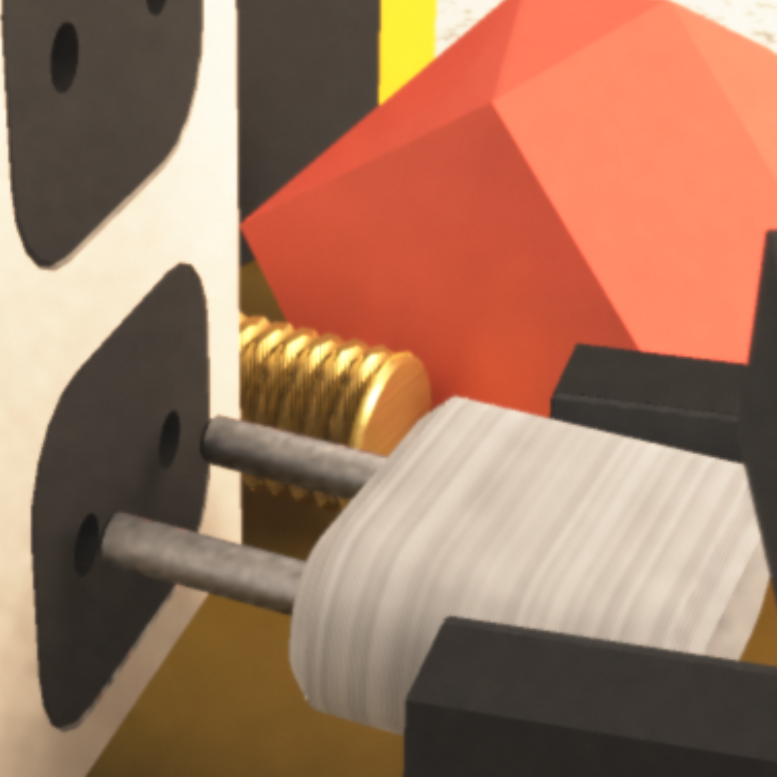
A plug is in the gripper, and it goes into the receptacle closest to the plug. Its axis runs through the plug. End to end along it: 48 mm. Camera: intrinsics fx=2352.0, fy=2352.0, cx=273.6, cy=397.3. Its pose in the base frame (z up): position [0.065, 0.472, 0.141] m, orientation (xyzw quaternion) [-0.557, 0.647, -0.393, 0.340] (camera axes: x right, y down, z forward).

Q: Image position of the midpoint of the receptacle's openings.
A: (129, 490)

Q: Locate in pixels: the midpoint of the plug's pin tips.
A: (160, 485)

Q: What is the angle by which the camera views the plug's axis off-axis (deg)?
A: 69°

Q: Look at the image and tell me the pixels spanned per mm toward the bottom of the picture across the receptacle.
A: 11.8

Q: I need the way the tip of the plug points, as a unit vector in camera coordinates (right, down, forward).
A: [-0.92, -0.22, 0.33]

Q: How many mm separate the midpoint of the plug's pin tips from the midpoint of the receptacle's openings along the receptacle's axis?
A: 4.0 mm

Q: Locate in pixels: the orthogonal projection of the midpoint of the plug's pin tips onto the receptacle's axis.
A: (174, 497)

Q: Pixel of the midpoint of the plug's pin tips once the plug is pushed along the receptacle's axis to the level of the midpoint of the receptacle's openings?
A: (115, 478)

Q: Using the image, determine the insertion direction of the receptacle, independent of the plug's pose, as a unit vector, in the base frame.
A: [0.45, 0.89, 0.00]

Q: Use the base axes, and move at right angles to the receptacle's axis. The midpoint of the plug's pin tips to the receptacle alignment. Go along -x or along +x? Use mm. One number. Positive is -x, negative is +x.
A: -2.8

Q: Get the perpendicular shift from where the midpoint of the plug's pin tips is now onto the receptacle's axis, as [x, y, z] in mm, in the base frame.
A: [2.8, -1.4, -2.9]

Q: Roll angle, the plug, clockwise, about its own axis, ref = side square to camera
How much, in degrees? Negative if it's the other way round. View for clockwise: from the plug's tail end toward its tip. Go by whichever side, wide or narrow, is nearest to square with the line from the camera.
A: -32

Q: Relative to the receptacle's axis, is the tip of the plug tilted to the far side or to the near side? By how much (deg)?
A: far side, 2°

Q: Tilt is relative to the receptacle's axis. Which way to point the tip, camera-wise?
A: Toward the camera.

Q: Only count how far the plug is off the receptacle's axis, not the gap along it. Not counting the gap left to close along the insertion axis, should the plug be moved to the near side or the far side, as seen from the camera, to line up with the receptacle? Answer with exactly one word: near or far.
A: far

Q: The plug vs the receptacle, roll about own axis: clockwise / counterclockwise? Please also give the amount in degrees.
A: clockwise, 1°

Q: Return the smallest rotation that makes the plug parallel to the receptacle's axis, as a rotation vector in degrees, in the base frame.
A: [-3, 1, 5]

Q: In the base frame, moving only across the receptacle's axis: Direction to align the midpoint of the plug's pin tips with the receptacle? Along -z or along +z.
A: -z

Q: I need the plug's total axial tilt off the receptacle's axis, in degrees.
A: 6°
